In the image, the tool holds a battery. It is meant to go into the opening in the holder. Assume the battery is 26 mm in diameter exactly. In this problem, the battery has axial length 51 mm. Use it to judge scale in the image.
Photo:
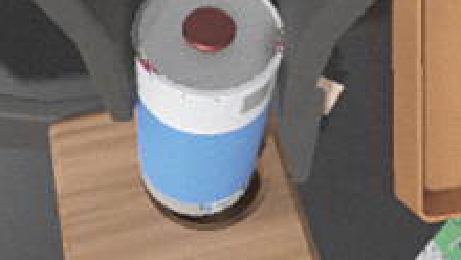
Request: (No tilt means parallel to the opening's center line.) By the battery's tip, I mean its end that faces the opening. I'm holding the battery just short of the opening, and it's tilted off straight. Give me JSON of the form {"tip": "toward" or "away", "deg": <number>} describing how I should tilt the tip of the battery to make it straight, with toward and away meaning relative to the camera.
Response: {"tip": "away", "deg": 2.8}
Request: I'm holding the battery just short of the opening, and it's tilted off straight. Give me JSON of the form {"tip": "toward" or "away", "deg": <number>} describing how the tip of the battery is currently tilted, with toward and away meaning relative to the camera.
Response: {"tip": "toward", "deg": 2.8}
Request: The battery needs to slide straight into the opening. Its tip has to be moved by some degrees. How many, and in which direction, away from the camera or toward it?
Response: 2.8 degrees, away from the camera.
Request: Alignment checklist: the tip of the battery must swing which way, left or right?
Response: right
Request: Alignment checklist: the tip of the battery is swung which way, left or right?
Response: left
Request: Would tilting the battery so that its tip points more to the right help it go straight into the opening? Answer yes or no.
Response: yes
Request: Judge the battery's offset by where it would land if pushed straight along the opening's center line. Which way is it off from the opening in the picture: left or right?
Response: Left
